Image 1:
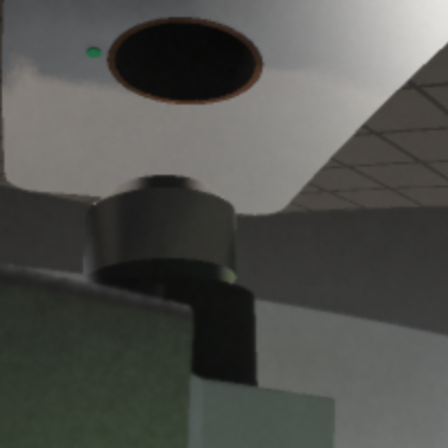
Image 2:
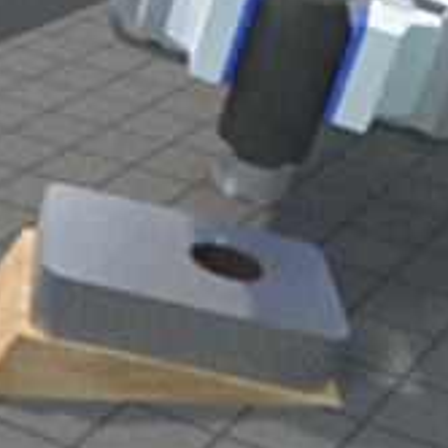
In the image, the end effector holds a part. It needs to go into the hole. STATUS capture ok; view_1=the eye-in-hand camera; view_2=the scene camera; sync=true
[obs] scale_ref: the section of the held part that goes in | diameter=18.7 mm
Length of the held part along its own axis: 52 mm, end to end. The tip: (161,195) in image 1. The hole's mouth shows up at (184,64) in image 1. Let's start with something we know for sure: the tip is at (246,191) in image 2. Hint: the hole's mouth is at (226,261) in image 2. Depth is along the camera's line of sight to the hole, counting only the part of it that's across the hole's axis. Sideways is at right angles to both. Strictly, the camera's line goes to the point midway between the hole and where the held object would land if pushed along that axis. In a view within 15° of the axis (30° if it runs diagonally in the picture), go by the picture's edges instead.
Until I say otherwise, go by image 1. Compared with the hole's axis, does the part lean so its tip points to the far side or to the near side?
Near side
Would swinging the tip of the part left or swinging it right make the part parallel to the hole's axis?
Right
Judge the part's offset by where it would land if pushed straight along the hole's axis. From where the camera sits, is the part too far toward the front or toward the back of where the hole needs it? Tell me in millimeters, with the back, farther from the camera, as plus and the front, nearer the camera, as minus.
+0.9 mm
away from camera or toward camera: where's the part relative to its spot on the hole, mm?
away from camera, 0.9 mm
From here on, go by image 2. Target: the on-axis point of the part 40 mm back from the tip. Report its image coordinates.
(297,40)
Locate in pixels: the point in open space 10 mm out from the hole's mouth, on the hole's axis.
(238,226)
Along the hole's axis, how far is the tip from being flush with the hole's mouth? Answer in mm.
19.6 mm
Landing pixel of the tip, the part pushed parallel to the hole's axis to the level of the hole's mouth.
(222,260)
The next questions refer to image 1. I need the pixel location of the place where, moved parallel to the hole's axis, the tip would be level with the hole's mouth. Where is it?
(181,68)
